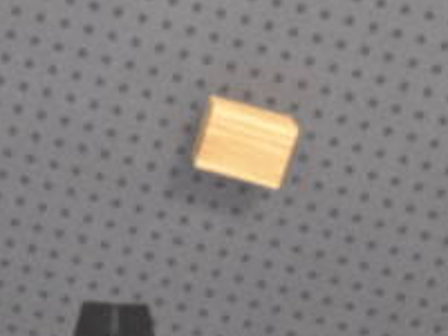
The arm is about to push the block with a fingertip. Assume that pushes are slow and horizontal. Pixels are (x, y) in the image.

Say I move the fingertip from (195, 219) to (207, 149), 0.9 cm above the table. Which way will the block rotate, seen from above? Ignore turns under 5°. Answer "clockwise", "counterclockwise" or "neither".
clockwise

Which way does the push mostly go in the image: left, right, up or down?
up
